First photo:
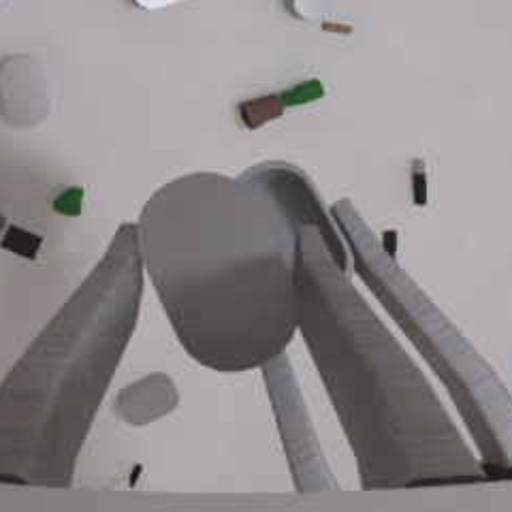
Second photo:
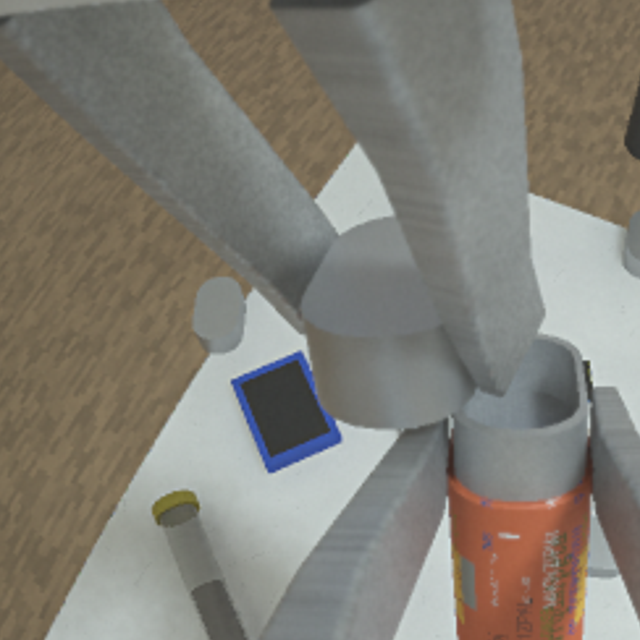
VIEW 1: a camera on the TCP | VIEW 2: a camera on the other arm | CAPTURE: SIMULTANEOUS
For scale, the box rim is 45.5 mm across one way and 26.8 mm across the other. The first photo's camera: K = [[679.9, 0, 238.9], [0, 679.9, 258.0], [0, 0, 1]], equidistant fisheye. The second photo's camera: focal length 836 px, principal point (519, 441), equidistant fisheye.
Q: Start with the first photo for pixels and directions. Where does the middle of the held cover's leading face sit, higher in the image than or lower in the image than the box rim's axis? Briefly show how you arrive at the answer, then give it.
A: Leading end at (217, 271), box rim at (289, 234)
Gap along the axis ≈ 6.0 mm
Pushed straight on, it lands at (218, 274)
Its miss has a component of 39.5 px toward the bottom of the picture
Scale that way ≈ 3.52 px/mm
Offset = 39.5 / 3.52 = 11.2 mm
Answer: Lower

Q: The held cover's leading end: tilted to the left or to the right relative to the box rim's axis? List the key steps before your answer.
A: Leading end at (217, 271)
10 mm back along its center line: (217, 272)
If it were straight, that would be at (215, 267)
The difference has a component of 1.9 px to the right
At about 3.88 px/mm, that's 1.9 / 3.88 = 0.5 mm
Its back end leans asin(0.5 / 10) = 3° that way, so its leading end points to the left
Answer: Left

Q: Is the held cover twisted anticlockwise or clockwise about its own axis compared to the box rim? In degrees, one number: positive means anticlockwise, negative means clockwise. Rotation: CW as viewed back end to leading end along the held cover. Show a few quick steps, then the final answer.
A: Across its leading end, its midline runs from (165, 296) to (270, 247)
Matched to the box rim, that would run from (167, 299) to (268, 244)
So it's rolled about 4° clockwise
Answer: -4

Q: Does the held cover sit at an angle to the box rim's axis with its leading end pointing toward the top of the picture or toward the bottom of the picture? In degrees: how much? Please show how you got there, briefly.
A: Leading end at (217, 271)
10 mm back along its center line: (217, 272)
If it were straight, that would be at (215, 267)
The difference has a component of 4.5 px toward the bottom of the picture
At about 3.86 px/mm, that's 4.5 / 3.86 = 1.2 mm
Its back end leans asin(1.2 / 10) = 7° that way, so its leading end points toward the top of the picture
Answer: Up, 7°

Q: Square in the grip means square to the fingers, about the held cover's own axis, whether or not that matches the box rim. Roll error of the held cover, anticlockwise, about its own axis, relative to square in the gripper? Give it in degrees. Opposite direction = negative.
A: +25

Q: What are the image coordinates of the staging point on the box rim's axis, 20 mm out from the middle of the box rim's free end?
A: (294, 221)

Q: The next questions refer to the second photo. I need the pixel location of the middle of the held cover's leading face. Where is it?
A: (406, 353)

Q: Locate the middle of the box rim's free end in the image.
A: (519, 378)

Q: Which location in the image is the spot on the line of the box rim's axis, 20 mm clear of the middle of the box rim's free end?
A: (519, 288)

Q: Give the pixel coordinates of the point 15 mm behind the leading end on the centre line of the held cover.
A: (399, 289)

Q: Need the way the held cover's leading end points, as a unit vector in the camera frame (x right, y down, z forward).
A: [0.01, 0.77, 0.64]

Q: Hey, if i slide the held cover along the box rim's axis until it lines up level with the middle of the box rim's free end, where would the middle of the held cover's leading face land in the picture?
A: (408, 379)

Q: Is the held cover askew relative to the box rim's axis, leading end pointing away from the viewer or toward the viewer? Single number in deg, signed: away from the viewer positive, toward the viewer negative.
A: +7

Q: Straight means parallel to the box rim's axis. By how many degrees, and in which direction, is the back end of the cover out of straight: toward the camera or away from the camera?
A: 7°, toward the camera
